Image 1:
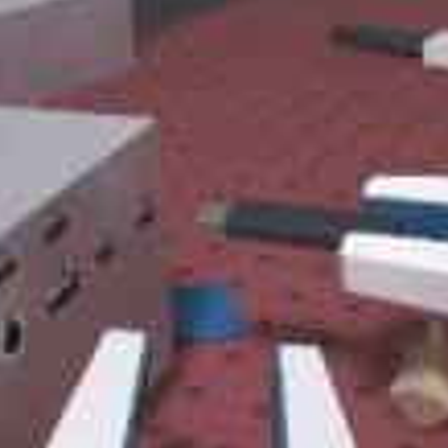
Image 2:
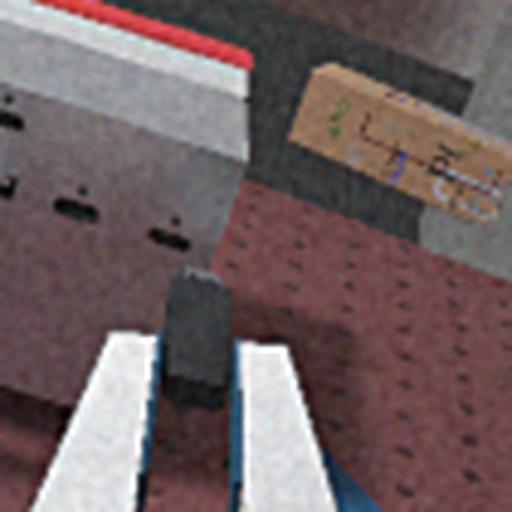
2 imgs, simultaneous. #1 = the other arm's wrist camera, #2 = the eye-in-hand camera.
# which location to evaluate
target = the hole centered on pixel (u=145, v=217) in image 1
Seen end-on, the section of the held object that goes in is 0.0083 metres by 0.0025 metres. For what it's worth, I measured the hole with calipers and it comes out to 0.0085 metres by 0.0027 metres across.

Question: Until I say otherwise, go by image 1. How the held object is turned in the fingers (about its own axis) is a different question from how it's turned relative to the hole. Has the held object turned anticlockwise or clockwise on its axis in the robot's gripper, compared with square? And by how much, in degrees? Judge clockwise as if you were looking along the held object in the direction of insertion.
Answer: Hard to tell from this view: probably between 28° clockwise and 0°. A closer look or another angle would help.
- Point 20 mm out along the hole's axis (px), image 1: (230, 228)
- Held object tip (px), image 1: (202, 214)
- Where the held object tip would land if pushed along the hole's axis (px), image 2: (201, 254)
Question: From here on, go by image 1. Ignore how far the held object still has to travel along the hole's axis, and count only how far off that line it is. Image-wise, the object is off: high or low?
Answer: High
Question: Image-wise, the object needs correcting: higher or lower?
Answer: Lower
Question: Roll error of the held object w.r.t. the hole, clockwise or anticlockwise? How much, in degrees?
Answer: Can't tell exactly from this view: somewhere between 16° clockwise and 12° anticlockwise. I'd look again from closer, or from another side.
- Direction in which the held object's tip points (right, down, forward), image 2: [0.11, -0.35, 0.93]
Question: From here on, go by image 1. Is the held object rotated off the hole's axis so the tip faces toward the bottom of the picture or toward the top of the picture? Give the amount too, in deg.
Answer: 0°
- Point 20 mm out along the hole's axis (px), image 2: (163, 282)
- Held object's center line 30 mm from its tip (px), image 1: (331, 229)
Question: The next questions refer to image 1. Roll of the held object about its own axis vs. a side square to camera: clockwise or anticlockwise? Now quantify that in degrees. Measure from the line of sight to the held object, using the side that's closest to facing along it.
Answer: Unclear from this view: probably between 8° anticlockwise and 60° anticlockwise. A closer look or another angle would help.
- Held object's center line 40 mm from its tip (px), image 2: (195, 379)
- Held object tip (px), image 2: (200, 276)
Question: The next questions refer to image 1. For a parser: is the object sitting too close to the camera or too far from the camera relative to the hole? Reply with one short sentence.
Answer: It is too far from the camera.
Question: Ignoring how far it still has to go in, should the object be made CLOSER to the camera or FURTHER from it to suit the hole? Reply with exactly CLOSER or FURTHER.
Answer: CLOSER
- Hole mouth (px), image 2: (168, 239)
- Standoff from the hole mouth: 10.8 mm
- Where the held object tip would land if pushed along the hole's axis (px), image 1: (159, 208)
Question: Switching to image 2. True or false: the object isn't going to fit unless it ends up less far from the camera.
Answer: True
